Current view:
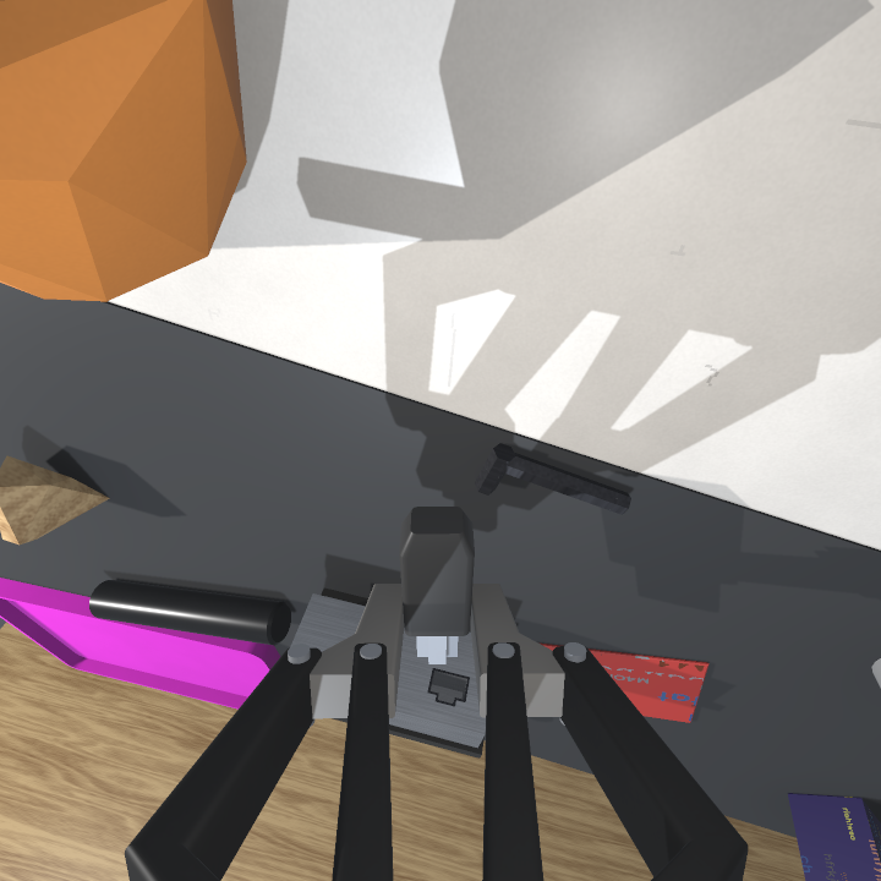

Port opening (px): (448, 684)
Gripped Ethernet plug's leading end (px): (437, 647)
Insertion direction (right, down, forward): [-0.08, 0.68, 0.73]
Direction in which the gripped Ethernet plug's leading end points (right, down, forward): [0.00, 0.80, 0.60]
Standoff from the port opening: 41.4 mm
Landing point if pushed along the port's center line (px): (428, 692)
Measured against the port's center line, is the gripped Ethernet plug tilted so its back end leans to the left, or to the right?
Left
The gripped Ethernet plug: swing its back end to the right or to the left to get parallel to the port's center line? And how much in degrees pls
Right, 6 degrees
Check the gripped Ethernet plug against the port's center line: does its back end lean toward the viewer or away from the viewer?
Away
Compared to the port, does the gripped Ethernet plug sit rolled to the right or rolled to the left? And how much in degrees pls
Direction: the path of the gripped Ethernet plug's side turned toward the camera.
Right, 12 degrees
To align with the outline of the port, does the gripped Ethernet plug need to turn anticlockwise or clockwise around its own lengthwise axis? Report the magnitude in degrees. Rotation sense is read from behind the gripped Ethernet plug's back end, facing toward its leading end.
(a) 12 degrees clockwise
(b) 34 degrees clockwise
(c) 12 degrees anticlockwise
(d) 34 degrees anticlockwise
a
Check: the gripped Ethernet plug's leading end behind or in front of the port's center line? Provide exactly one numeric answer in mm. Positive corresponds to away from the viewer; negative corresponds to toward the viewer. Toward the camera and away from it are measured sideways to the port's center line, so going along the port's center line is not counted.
-4.3
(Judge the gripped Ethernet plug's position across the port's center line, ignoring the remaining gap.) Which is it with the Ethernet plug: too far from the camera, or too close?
Too close to the camera, 4.3 mm.
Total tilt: 11 degrees
